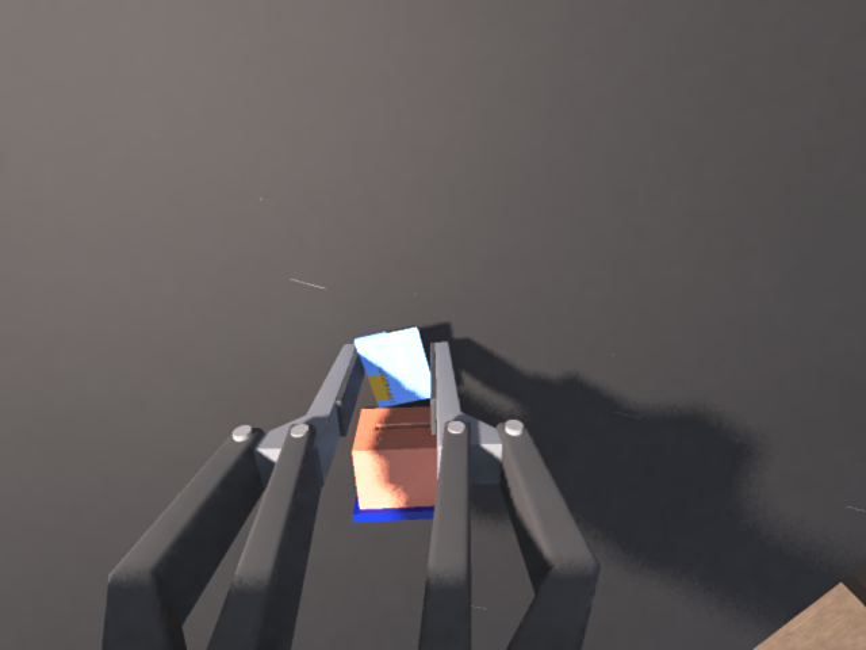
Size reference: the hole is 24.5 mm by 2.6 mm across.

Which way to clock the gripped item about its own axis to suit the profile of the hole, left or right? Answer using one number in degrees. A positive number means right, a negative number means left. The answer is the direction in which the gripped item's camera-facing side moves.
1
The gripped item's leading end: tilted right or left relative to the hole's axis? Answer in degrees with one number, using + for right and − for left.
12
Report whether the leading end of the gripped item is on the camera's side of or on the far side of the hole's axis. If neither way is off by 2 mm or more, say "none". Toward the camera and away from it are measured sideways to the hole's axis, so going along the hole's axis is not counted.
Camera's side
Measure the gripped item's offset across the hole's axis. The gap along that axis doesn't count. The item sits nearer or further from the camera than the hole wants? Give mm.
Nearer, 7.7 mm.
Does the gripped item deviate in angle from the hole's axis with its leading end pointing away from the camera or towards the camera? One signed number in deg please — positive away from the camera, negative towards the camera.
1
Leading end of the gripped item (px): [407, 400]
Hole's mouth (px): [404, 426]
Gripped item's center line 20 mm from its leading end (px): [394, 360]
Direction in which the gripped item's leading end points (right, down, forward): [0.23, 0.87, 0.43]
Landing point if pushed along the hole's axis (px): [409, 437]
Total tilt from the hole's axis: 13 degrees
